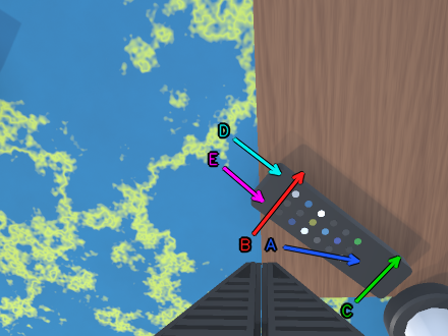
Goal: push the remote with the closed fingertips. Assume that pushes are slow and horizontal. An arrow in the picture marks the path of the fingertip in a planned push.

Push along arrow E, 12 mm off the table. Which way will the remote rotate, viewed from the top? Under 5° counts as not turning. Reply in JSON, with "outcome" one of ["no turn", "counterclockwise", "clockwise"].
{"outcome": "no turn"}
